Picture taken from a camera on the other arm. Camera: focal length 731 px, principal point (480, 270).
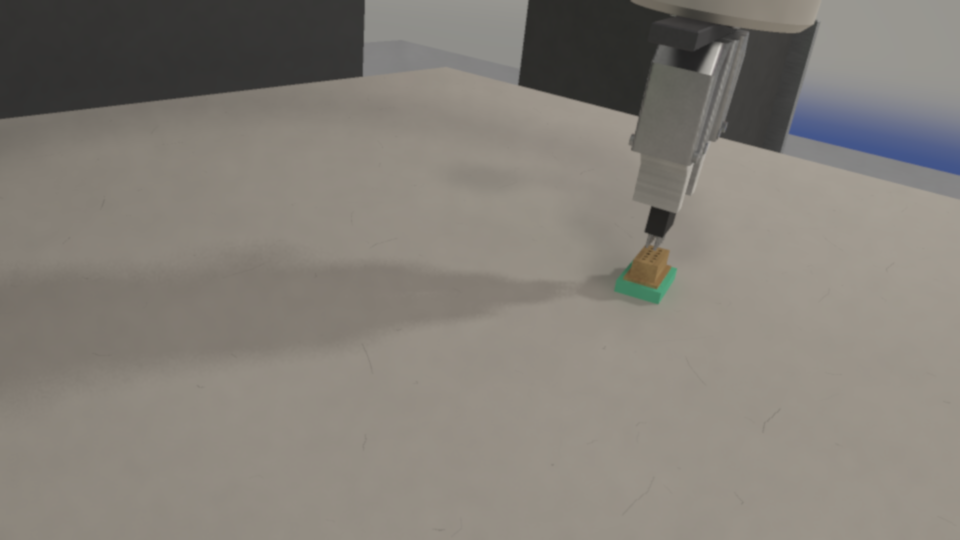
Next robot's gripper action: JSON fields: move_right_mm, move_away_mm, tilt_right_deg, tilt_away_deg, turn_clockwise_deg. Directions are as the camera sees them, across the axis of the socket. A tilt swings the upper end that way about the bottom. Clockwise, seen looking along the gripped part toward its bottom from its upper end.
{"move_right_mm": -0.1, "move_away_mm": 0.0, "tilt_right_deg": -3, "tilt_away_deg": 0, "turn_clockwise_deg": 0}
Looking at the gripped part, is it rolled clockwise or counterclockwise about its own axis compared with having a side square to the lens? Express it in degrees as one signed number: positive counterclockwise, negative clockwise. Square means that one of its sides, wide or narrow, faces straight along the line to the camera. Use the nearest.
-9
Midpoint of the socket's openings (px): (651, 254)
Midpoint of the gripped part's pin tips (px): (654, 243)
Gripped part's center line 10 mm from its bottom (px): (660, 222)
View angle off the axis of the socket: 68°
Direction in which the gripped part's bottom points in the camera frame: [-0.14, 0.88, 0.45]
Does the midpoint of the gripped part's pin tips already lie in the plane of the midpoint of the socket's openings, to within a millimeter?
No
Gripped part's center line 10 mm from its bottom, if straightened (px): (659, 221)
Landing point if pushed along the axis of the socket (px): (652, 254)
